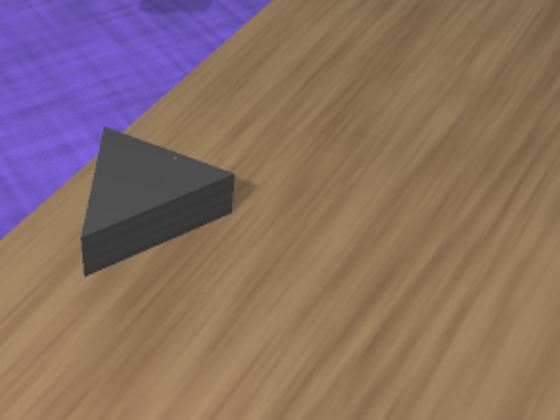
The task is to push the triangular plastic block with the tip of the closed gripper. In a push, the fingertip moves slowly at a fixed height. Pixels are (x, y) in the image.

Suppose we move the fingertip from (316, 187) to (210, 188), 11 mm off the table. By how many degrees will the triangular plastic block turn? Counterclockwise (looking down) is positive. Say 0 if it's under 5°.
0

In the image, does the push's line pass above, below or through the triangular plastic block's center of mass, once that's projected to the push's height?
Through it

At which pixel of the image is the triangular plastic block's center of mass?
(140, 196)
